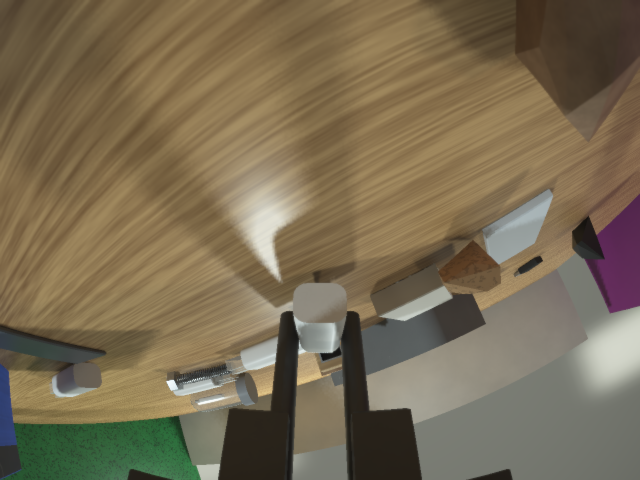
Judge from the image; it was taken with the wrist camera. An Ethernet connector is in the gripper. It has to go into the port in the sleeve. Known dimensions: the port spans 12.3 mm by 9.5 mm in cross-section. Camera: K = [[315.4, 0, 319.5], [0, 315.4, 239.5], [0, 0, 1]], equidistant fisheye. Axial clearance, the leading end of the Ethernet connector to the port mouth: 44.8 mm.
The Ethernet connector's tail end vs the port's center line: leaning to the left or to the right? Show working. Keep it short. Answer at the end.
Tip at x=319, y=345
50 mm back along its center line: x=319, y=308
If it were straight, that would be at x=303, y=327
The difference has a component of 15.7 px to the right
At about 3.18 px/mm, that's 15.7 / 3.18 = 4.9 mm
Its tail end leans asin(4.9 / 50) = 6° that way, so its tip points to the left
Final answer: Right
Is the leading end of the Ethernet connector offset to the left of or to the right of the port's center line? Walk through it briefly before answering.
Tip at x=319, y=345, port at x=330, y=352
Gap along the axis ≈ 44.8 mm
Pushed straight in, it lands at x=327, y=353
Its miss has a component of 3.1 px to the left
Scale that way ≈ 1.67 px/mm
Offset = 3.1 / 1.67 = 1.9 mm
Final answer: Left
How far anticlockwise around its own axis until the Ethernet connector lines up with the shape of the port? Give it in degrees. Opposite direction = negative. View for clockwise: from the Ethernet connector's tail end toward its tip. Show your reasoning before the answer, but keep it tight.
Across its tip, its midline runs from x=307, y=345 to x=332, y=345
Matched to the port, that would run from x=307, y=349 to x=331, y=341
So it's rolled about 18° clockwise
Final answer: 18
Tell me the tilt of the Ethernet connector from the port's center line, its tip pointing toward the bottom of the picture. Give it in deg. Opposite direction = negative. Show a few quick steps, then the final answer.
Tip at x=319, y=345
50 mm back along its center line: x=319, y=308
If it were straight, that would be at x=303, y=327
The difference has a component of 18.9 px toward the top of the picture
At about 3.11 px/mm, that's 18.9 / 3.11 = 6.1 mm
Its tail end leans asin(6.1 / 50) = 7° that way, so its tip points toward the bottom of the picture
Final answer: 7
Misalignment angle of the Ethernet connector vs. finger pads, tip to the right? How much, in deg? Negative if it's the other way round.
0
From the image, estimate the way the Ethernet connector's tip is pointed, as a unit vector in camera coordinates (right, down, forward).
[0.00, 0.54, 0.84]
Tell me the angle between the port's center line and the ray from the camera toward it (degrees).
6 degrees
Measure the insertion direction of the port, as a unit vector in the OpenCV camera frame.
[0.10, 0.43, 0.90]
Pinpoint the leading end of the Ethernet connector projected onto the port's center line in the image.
x=323, y=343
